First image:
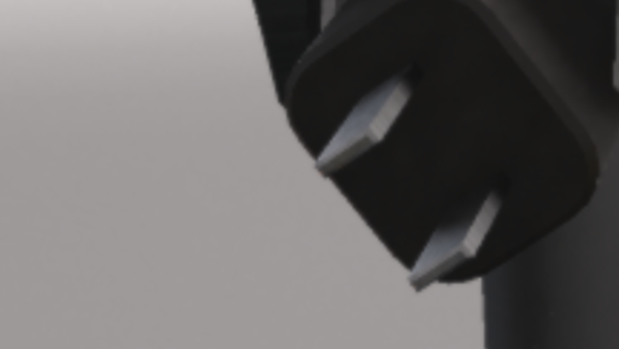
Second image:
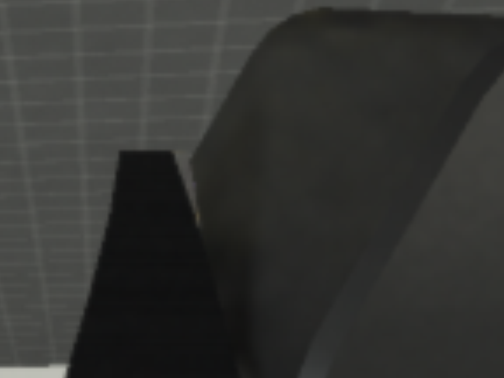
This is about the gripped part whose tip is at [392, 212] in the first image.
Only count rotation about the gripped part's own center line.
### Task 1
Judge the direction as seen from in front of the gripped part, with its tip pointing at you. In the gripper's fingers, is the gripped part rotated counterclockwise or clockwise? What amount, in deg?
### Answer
Counterclockwise, 30°
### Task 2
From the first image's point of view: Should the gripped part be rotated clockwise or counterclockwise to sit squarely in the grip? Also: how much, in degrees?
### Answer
Clockwise, 30°
